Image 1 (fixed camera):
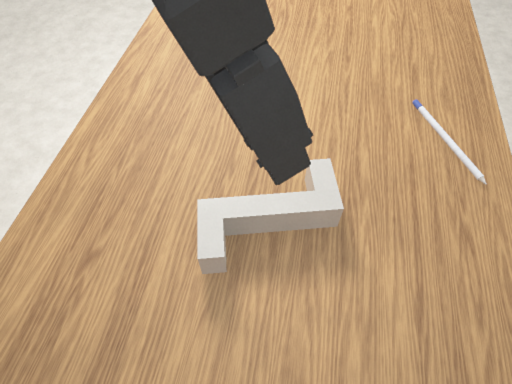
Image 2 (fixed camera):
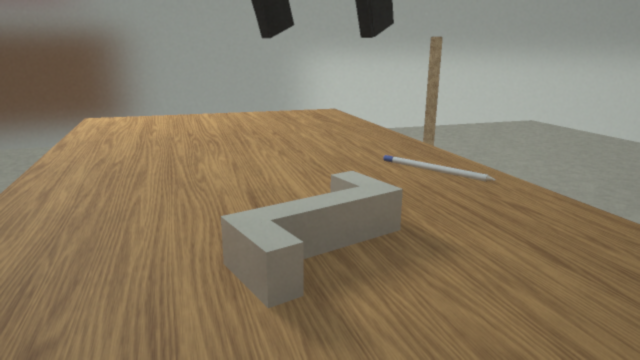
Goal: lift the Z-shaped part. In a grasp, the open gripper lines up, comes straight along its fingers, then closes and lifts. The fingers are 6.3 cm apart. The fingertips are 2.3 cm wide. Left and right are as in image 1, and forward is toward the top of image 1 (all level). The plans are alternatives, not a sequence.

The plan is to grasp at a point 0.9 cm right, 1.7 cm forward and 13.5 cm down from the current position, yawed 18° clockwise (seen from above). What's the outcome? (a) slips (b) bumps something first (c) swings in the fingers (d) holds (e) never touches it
d

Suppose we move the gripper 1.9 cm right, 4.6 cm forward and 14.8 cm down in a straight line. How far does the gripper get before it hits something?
About 11.9 cm

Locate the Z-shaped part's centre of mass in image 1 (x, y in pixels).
(269, 213)

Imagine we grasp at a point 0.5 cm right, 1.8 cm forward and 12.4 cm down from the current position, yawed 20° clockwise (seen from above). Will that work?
Yes

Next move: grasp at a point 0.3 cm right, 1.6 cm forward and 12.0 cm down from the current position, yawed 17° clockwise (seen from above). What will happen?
It's held firmly, and lifts cleanly.

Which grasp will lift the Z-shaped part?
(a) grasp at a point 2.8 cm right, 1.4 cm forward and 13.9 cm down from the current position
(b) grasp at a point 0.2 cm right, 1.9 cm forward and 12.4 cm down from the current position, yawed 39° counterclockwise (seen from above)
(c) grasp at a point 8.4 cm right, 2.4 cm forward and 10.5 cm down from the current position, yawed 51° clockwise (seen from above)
(a)

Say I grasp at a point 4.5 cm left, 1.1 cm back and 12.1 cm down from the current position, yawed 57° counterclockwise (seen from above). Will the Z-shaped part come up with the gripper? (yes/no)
yes

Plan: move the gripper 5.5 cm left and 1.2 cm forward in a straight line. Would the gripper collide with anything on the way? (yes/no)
no

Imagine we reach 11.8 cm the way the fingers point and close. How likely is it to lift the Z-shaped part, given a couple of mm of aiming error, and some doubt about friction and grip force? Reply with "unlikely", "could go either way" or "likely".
unlikely

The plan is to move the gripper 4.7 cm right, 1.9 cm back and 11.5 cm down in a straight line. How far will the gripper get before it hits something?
About 11.9 cm

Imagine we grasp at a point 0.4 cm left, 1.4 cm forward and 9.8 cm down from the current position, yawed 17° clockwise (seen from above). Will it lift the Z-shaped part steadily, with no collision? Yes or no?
No

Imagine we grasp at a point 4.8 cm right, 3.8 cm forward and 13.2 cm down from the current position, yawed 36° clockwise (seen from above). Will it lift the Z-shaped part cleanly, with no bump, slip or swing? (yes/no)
no

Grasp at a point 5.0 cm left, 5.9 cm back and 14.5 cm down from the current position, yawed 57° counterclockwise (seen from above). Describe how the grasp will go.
A finger hits the table on the way in.
